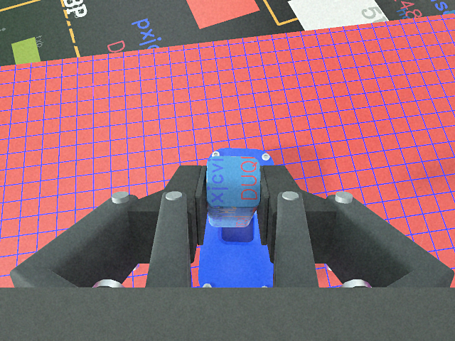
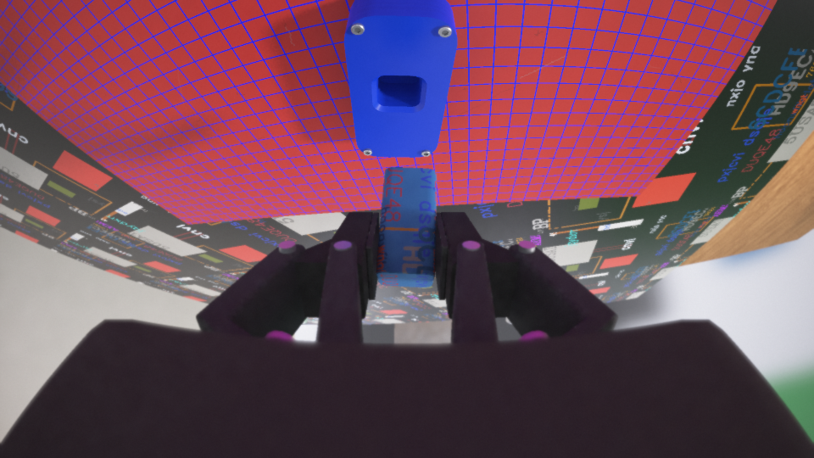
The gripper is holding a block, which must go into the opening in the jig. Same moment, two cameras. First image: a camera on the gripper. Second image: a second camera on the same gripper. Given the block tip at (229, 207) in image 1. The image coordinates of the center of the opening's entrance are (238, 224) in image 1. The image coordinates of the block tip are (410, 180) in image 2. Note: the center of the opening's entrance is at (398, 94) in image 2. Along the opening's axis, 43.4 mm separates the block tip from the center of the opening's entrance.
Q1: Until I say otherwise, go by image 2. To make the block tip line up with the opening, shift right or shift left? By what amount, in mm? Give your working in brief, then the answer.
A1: Leading end at (410, 180), opening at (398, 94)
Gap along the axis ≈ 43.4 mm
Pushed straight in, it lands at (409, 94)
Its miss has a component of 10.9 px right
Scale that way ≈ 2.33 px/mm
Offset = 10.9 / 2.33 = 4.7 mm
Answer: left, 4.7 mm

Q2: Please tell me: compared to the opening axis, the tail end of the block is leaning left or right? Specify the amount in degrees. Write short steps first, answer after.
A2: Leading end at (410, 180)
30 mm back along its center line: (406, 259)
If it were straight, that would be at (410, 259)
The difference has a component of 4.3 px left
At about 3.05 px/mm, that's 4.3 / 3.05 = 1.4 mm
Its tail end leans asin(1.4 / 30) = 3° that way, so its leading end points right
Answer: left, 3°

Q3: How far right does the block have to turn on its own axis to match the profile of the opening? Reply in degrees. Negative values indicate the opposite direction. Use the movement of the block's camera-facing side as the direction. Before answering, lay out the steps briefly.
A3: Across its leading end, its midline runs from (385, 179) to (435, 181)
Matched to the opening, that would run from (385, 179) to (435, 182)
So it's rolled about 2° left
Answer: +2
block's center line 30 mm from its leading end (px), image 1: (232, 187)
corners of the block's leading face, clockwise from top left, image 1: (209, 187), (249, 188), (250, 227), (208, 227)
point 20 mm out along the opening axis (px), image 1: (238, 217)
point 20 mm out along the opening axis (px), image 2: (398, 130)
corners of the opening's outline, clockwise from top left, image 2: (376, 78), (423, 79), (419, 110), (377, 109)
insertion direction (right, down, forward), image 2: [0.00, -0.92, 0.38]
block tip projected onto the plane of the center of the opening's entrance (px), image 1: (230, 224)

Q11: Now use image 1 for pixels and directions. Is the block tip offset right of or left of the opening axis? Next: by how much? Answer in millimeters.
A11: left, 4.7 mm

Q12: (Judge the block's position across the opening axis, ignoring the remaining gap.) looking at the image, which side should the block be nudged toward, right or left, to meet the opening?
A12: right
